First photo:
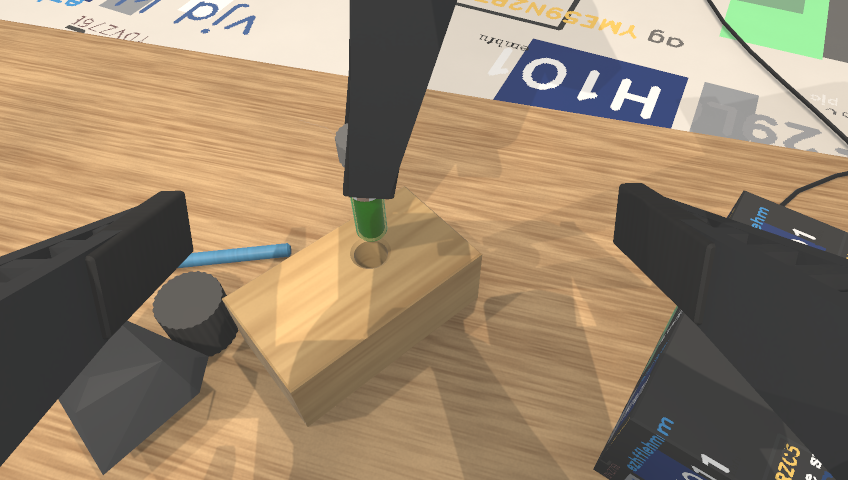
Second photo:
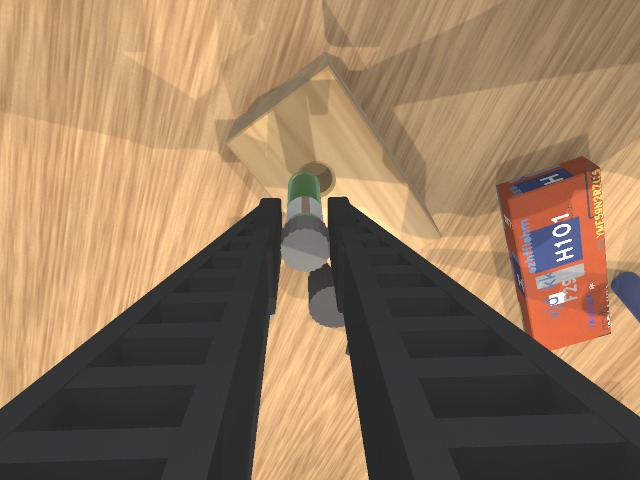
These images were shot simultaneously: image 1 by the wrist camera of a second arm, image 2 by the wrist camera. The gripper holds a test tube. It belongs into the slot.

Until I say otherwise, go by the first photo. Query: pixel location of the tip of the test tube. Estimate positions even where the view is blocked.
(372, 230)
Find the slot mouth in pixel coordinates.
(370, 252)
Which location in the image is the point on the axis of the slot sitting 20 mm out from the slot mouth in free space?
(364, 213)
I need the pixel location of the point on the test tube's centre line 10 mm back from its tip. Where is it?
(369, 211)
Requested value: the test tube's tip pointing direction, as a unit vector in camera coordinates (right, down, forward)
[0.02, 0.61, 0.79]
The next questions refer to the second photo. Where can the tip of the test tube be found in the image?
(303, 184)
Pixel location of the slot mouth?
(315, 180)
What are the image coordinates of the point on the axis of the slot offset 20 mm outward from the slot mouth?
(317, 205)
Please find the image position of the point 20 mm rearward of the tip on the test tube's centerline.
(304, 211)
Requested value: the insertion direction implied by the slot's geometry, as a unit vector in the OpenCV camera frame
[-0.04, -0.51, 0.86]
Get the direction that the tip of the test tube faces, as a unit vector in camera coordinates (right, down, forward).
[-0.04, -0.51, 0.86]
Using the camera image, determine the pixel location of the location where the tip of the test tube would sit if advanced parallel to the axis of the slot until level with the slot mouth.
(303, 177)
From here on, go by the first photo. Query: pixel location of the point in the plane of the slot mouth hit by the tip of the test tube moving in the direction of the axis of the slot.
(373, 242)
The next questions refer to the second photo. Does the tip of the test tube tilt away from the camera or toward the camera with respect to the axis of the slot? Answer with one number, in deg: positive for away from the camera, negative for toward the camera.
0
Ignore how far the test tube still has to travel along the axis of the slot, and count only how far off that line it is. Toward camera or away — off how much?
1.3 mm toward the camera.
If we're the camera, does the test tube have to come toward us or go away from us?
away from us
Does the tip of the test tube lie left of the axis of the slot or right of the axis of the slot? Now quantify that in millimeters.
left, 4.2 mm
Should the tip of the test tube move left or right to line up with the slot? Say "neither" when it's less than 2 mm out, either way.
right
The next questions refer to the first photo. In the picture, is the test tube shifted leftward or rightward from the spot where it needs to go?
It's shifted rightward.
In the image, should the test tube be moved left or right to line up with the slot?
Left
